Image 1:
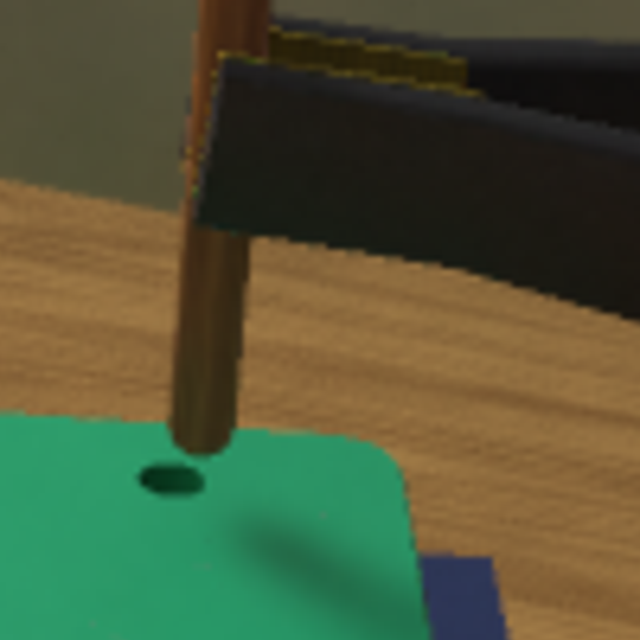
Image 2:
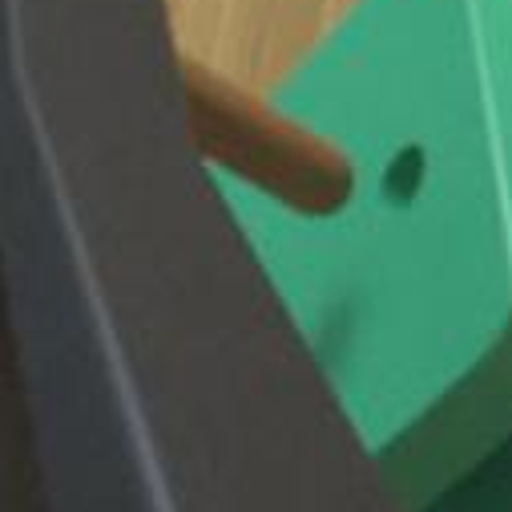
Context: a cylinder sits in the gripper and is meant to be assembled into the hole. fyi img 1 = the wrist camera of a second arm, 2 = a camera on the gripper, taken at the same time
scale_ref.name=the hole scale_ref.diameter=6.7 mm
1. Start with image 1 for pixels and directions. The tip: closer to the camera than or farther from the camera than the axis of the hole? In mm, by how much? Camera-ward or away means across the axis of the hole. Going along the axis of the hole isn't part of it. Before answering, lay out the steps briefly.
Image 1: tip at [199, 454], hole at [171, 479]
Image 2: tip at [345, 195], hole at [401, 180]
Let g be the gap along the axis, d the offset away from image 1's camera, and s the offset to the right in image 1
s ≈ 2.4 mm
In image 1 it looks 2.6 mm out along the axis: 0.87 g + 0.49 d = 2.6
In image 2 it looks 3.7 mm out along the axis: 0.88 g - 0.31 d - 0.35 s = 3.7
Solving: g = 4.3 mm, d = -2.4 mm
So: closer, 2.4 mm
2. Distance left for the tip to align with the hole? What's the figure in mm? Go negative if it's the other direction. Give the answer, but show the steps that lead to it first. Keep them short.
Tip at [199, 454], hole at [171, 479]
Gap along the axis ≈ 4.3 mm
Pushed straight in, it lands at [195, 493]
Its miss has a component of 24.6 px right
Scale that way ≈ 10.44 px/mm
Offset = 24.6 / 10.44 = 2.4 mm
So: 2.4
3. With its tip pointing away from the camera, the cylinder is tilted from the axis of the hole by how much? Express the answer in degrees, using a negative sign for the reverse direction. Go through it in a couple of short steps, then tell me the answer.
If it were straight, the cylinder would be seen about 61° from end-on
It's seen about 66° from end-on
Its tail end leans 66 - 61 = 5° farther from the camera, so its tip points closer to the camera
So: -5
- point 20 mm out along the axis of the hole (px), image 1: [188, 292]
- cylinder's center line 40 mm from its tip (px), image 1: [232, 41]
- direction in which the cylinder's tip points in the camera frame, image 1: [-0.09, 0.90, 0.42]
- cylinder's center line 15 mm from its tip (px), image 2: [204, 111]
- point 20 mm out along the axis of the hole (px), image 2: [204, 81]
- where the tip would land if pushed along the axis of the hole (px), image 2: [386, 216]
